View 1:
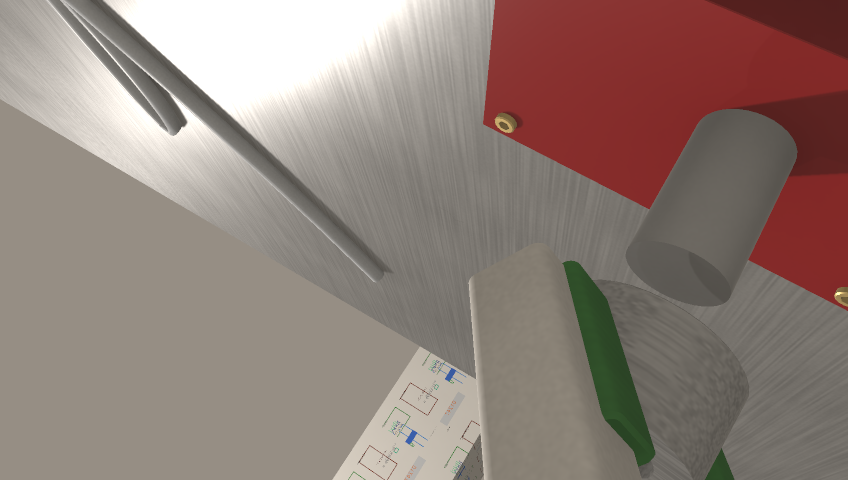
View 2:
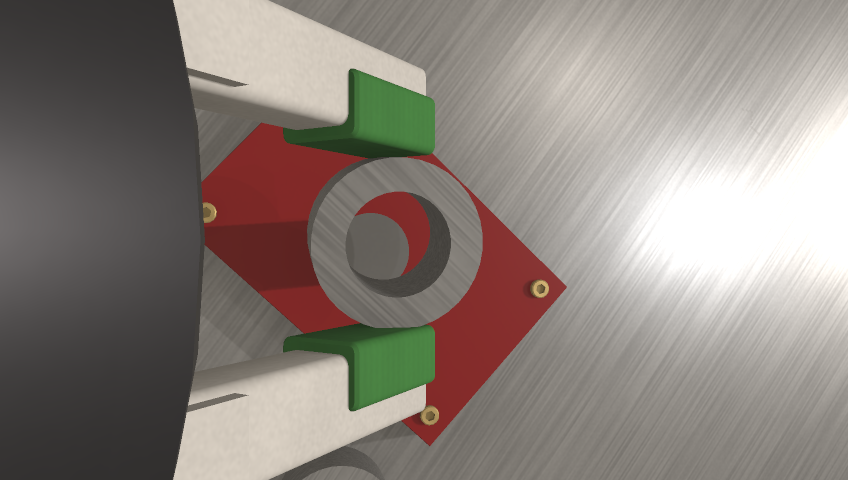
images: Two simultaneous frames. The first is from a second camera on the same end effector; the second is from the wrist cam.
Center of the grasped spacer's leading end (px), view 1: [648, 347]
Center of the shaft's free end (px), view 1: [676, 274]
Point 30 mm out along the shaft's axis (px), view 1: [579, 458]
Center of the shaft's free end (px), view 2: [371, 251]
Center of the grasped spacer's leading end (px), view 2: [384, 233]
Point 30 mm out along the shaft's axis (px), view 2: [397, 254]
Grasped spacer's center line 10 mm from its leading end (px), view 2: [393, 240]
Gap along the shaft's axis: 10.6 mm
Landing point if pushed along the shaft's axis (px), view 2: [376, 234]
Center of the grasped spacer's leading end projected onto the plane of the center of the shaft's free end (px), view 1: [679, 288]
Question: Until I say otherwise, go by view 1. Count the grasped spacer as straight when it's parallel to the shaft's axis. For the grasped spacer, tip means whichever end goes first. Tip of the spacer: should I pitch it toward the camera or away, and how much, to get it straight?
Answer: Toward, 6°
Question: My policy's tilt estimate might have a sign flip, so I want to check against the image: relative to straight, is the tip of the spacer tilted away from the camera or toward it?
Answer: The tip is tilted away from the camera.
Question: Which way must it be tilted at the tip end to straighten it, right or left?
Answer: left
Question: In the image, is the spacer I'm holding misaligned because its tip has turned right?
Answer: Yes
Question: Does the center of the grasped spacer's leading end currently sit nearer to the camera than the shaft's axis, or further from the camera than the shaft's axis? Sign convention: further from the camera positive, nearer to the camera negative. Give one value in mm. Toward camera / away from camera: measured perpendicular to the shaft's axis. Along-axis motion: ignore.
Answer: 3.4
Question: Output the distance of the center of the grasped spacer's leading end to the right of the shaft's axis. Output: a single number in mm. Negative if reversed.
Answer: 1.3
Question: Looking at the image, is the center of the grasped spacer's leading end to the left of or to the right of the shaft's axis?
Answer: Right
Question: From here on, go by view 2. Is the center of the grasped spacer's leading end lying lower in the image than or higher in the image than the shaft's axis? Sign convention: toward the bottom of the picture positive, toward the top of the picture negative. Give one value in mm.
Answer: -3.5
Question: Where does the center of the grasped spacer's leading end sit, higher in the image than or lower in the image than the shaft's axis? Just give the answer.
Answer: Higher
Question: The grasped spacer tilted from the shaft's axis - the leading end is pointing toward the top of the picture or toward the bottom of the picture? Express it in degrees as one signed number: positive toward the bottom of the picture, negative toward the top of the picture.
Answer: -7
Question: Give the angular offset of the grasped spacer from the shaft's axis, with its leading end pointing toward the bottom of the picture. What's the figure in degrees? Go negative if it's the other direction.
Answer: -7
